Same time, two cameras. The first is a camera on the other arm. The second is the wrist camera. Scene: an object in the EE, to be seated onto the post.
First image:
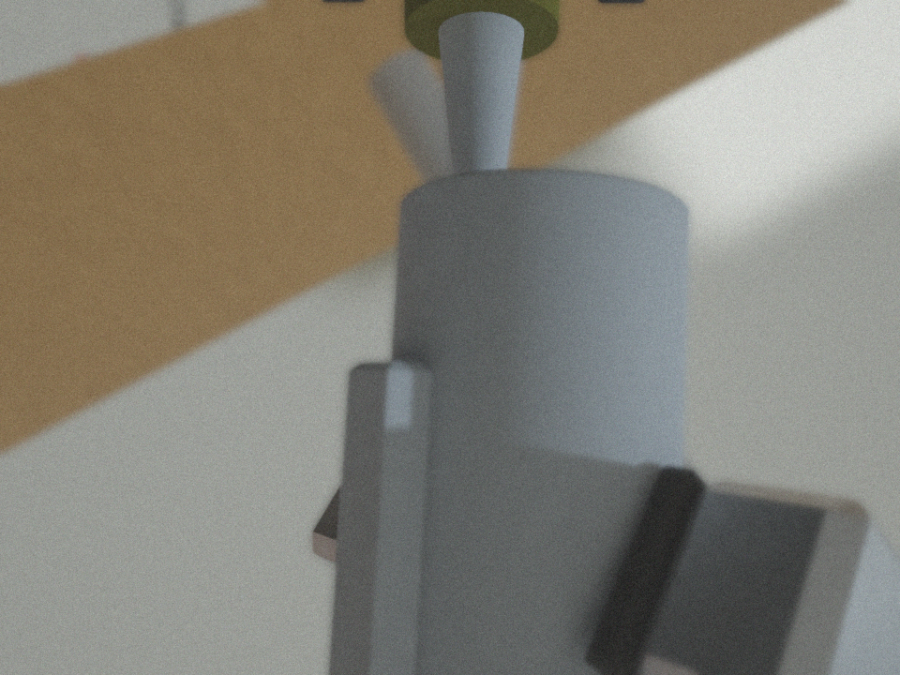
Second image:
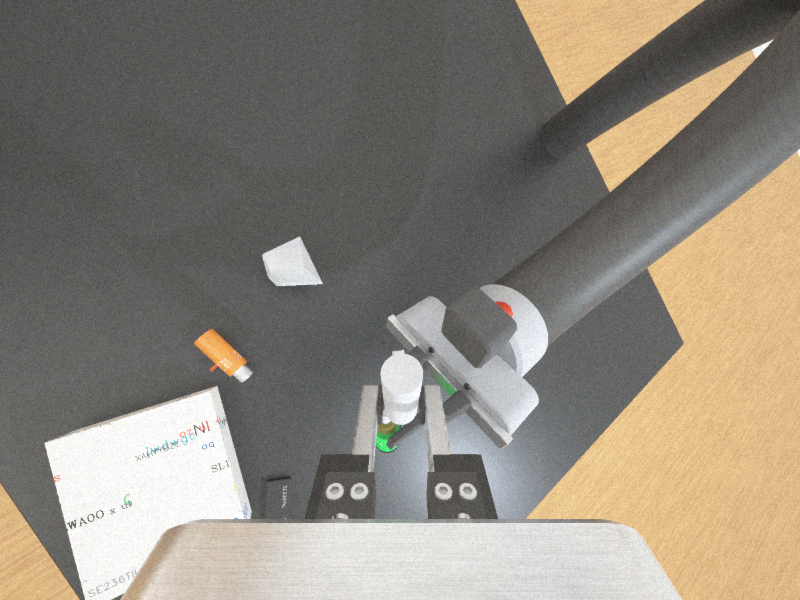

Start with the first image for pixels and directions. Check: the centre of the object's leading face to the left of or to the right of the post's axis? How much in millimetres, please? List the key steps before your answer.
Leading end at (542, 210), post at (478, 181)
Gap along the axis ≈ 4.0 mm
Pushed straight on, it lands at (542, 147)
Its miss has a component of 63.0 px to the right
Scale that way ≈ 14.82 px/mm
Offset = 63.0 / 14.82 = 4.3 mm
Answer: right, 4.3 mm
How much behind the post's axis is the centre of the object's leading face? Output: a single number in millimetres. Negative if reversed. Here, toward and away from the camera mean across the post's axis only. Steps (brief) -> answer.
The first image: leading end at (542, 210), post at (478, 181)
The second image: leading end at (400, 407), post at (385, 413)
Let g be the gap along the axis, d the offset away from the first image's camera, and s the offset to the right in the first image
s ≈ 4.3 mm
In the first image it looks 1.7 mm out along the axis: 0.96 g + 0.27 d - 0.01 s = 1.7
In the second image it looks 8.7 mm across the axis (right is positive): -0.8 d + 0.6 s = 8.7
Solving: g = 4.0 mm, d = -7.6 mm
Answer: -7.6
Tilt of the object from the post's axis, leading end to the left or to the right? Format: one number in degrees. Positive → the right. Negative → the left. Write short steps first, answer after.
Leading end at (542, 210)
20 mm back along its center line: (527, 538)
If it were straight, that would be at (539, 538)
The difference has a component of 12.1 px to the left
At about 16.78 px/mm, that's 12.1 / 16.78 = 0.7 mm
Its tail end leans asin(0.7 / 20) = 2° that way, so its leading end points to the right
Answer: 2
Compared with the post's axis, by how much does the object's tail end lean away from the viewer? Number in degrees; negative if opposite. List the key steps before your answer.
If it were straight, the object would be seen about 76° from end-on
It's seen about 76° from end-on
Its tail end leans 76 - 76 = 0°
Answer: 0
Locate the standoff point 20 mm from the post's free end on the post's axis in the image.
(474, 458)
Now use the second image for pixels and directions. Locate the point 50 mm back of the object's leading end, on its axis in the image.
(401, 374)
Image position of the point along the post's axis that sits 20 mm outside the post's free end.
(384, 404)
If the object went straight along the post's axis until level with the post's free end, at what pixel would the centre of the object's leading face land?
(400, 409)
